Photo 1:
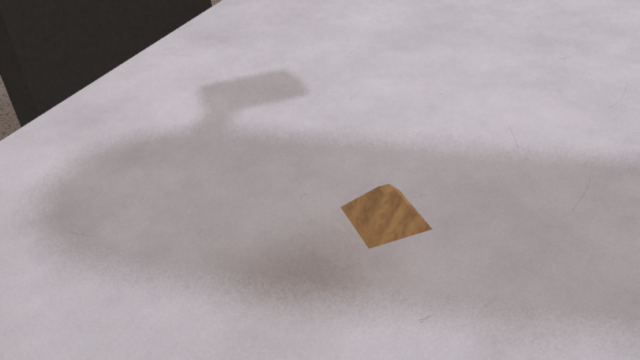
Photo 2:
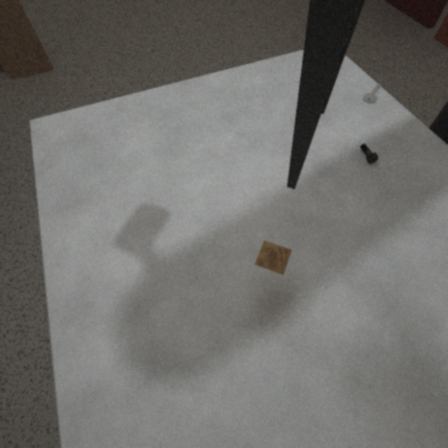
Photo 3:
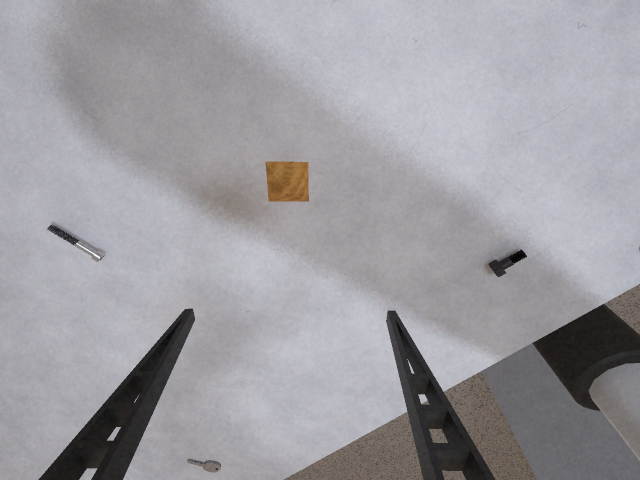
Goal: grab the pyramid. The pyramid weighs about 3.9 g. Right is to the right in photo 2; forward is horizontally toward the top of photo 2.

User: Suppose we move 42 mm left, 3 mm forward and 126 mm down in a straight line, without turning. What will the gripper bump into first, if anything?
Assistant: Nothing
